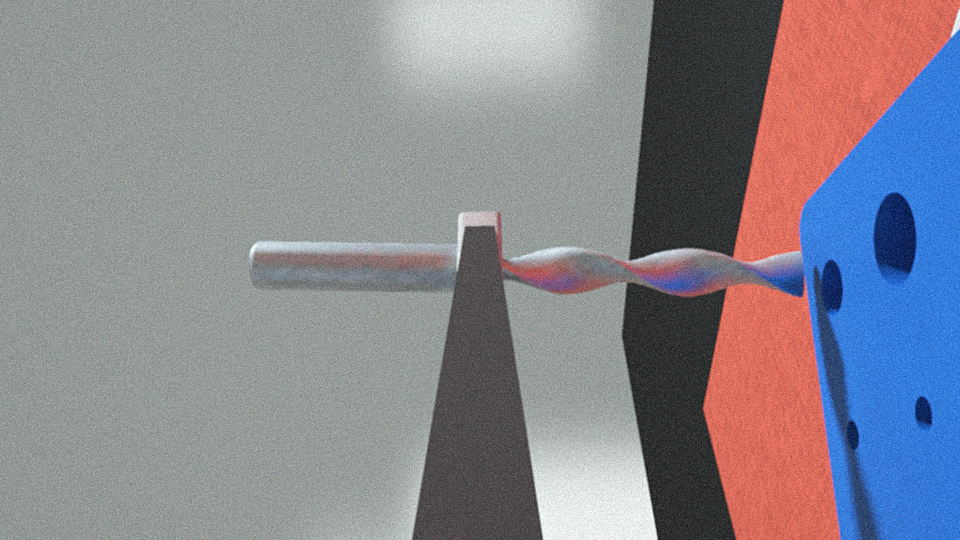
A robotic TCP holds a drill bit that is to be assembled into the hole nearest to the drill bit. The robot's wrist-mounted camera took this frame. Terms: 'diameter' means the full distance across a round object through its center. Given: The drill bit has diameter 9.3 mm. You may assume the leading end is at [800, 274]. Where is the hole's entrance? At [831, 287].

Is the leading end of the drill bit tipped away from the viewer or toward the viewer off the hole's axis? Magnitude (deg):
Away, 1°
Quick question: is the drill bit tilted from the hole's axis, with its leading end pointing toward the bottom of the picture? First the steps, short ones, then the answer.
Leading end at [800, 274]
50 mm back along its center line: [541, 270]
If it were straight, that would be at [541, 281]
The difference has a component of 11.5 px toward the top of the picture
At about 5.15 px/mm, that's 11.5 / 5.15 = 2.2 mm
Its tail end leans asin(2.2 / 50) = 3° that way, so its leading end points toward the bottom of the picture
=> Yes
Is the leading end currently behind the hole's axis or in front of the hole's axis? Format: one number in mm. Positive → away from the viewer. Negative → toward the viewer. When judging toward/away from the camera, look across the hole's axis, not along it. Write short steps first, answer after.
Leading end at [800, 274], hole at [831, 287]
Gap along the axis ≈ 2.8 mm
Pushed straight in, it lands at [814, 273]
Its miss has a component of 16.3 px away from the viewer
Scale that way ≈ 1.97 px/mm
Offset = 16.3 / 1.97 = 8.3 mm
=> 8.3
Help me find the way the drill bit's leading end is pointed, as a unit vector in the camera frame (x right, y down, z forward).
[1.00, 0.02, -0.01]
